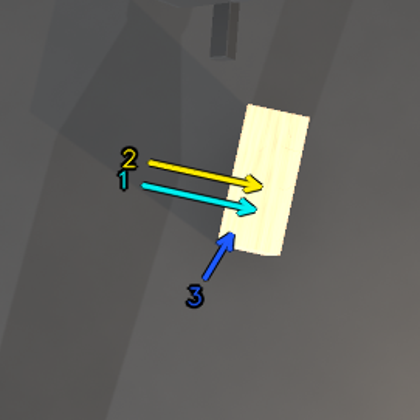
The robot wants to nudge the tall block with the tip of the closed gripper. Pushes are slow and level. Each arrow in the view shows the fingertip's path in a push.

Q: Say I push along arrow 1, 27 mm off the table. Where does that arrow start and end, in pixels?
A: From [143, 185] to [253, 209]

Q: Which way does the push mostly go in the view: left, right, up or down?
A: right

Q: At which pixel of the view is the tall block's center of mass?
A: [258, 188]

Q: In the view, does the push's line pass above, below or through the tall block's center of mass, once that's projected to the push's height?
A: Below it

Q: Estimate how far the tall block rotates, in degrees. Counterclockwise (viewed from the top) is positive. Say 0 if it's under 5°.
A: 26
